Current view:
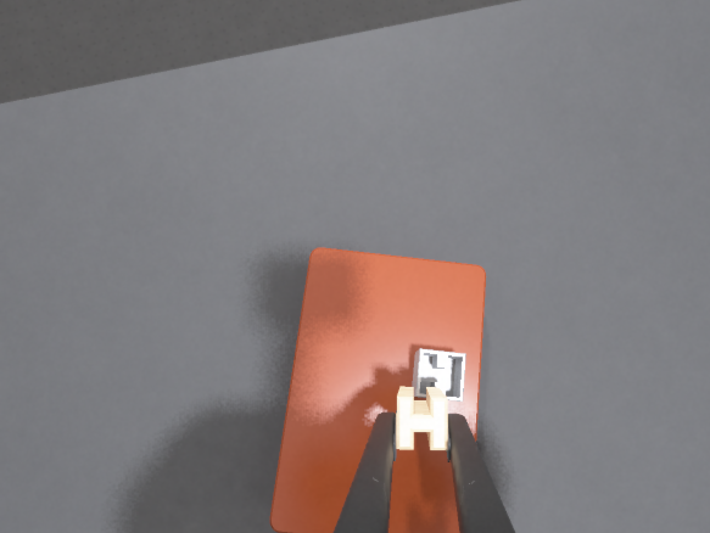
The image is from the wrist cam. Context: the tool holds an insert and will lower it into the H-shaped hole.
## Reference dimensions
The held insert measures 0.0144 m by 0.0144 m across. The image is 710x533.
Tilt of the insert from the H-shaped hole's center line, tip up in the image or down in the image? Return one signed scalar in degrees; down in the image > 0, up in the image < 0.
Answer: -4

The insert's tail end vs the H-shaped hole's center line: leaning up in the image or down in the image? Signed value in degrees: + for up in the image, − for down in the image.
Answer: -4

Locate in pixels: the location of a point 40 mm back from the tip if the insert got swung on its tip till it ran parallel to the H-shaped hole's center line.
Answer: [432, 412]

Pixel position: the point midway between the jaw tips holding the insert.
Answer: [420, 418]

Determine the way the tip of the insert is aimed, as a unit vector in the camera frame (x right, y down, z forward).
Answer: [0.04, 0.18, 0.98]

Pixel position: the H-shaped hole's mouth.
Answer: [441, 375]

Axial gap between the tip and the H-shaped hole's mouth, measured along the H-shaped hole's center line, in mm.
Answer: Can't tell exactly from nearly end-on: probably 0 to 4 mm. A side view would settle it.

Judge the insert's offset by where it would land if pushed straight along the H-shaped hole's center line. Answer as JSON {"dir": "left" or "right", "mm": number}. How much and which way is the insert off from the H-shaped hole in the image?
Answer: {"dir": "left", "mm": 8.5}

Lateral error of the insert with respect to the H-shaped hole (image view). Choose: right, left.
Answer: Left

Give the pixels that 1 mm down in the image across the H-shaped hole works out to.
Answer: 2.7

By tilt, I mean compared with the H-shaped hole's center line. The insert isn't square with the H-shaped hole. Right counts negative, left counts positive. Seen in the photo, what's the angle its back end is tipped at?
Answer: 4°

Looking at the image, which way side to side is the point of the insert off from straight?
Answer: Right

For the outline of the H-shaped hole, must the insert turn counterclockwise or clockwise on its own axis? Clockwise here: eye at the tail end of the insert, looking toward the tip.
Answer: Clockwise

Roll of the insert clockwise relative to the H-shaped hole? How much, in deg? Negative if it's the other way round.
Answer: -5

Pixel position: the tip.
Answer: [419, 406]

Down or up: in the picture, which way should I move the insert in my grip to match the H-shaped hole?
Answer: up

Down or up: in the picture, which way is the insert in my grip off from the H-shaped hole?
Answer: down

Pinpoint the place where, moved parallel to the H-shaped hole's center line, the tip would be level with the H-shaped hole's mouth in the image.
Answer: [419, 406]
